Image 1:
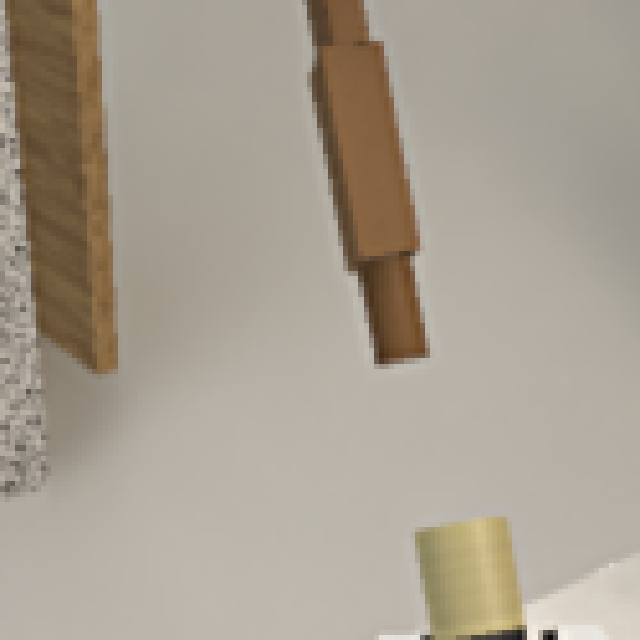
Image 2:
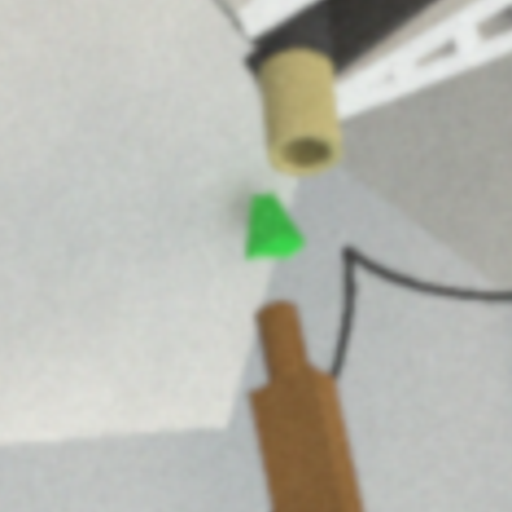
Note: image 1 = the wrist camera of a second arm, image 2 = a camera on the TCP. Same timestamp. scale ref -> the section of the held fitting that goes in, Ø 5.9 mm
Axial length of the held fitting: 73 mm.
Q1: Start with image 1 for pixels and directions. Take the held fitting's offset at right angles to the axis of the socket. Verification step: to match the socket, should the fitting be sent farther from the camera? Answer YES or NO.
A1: NO
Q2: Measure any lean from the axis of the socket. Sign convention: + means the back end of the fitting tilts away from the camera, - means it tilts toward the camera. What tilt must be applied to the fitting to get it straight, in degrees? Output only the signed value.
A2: +6
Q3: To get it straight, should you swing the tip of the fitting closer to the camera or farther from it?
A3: closer
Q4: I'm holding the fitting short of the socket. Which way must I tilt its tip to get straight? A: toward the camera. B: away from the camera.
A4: A
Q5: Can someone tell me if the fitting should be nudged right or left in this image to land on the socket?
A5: It should be nudged right.
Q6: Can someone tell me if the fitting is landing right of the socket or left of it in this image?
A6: It's landing left of it.
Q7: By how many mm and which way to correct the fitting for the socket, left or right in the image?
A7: 2.9 mm right
